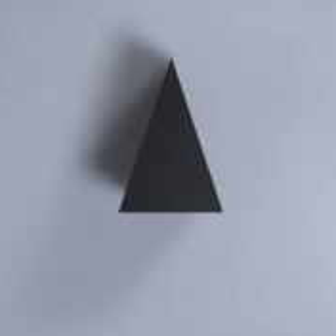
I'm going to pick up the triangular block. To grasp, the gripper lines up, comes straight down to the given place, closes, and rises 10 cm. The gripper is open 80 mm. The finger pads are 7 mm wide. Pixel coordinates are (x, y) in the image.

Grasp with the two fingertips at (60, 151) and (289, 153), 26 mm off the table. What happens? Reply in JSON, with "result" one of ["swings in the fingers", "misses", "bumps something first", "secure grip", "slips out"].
{"result": "secure grip"}
